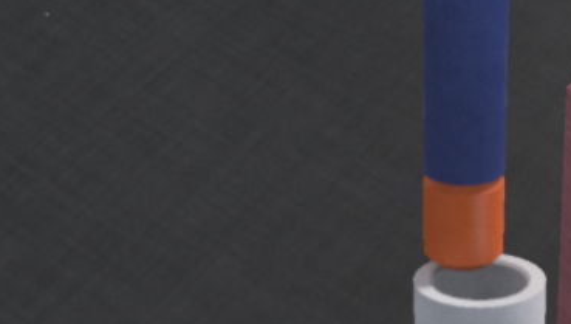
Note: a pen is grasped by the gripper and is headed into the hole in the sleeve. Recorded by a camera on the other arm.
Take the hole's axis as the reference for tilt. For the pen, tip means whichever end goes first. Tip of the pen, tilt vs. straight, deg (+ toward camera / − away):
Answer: -2.8°
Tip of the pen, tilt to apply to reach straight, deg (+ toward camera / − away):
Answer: 2.8°
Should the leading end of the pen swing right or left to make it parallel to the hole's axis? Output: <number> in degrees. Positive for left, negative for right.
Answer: -0.8
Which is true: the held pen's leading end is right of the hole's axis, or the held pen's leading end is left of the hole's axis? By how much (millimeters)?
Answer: 1.7 mm left
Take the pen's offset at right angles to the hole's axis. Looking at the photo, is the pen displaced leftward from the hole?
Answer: Yes
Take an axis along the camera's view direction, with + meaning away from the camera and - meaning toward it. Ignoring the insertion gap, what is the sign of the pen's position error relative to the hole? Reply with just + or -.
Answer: +
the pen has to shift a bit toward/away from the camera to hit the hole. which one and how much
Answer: toward, 3.6 mm
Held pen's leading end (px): [463, 258]
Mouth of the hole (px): [479, 278]
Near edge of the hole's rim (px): [480, 299]
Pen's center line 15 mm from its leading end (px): [464, 119]
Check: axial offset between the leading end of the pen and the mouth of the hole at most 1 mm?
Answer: Yes
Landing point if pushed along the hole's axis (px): [463, 264]
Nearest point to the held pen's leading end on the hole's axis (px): [479, 272]
